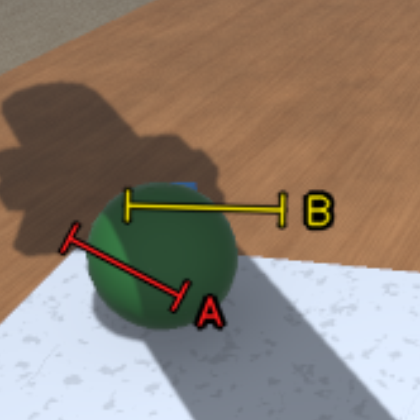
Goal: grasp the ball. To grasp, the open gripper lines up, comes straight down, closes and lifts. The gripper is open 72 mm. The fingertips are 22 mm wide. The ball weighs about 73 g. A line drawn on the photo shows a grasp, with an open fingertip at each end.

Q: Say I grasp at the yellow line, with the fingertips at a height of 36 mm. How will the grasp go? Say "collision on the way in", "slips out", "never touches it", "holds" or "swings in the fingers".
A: slips out
